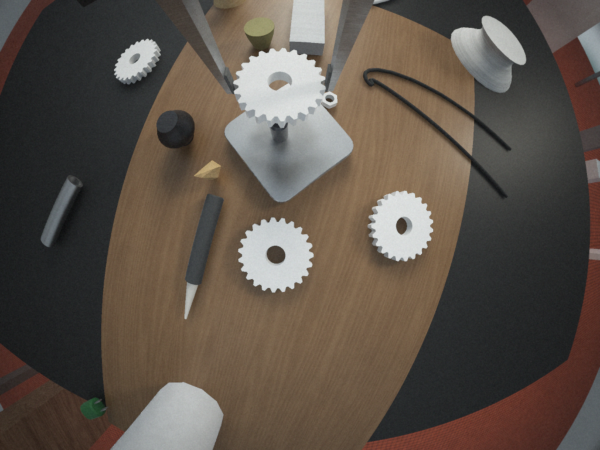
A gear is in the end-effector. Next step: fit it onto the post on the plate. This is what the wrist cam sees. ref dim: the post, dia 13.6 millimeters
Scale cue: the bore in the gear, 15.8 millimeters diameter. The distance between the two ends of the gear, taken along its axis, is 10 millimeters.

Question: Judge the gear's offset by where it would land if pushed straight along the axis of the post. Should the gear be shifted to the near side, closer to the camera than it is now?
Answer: Yes
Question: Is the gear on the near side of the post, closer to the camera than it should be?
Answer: No
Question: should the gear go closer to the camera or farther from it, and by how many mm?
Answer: closer to the camera, 18.5 mm
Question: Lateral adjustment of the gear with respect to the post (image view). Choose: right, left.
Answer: Left
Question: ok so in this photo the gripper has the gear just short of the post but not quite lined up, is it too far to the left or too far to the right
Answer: too far to the right
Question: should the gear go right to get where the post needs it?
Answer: no
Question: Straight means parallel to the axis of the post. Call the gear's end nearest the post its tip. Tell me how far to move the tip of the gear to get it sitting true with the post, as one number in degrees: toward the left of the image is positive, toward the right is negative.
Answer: -3.1°
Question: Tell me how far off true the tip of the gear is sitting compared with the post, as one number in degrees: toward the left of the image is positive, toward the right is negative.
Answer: 3.1°
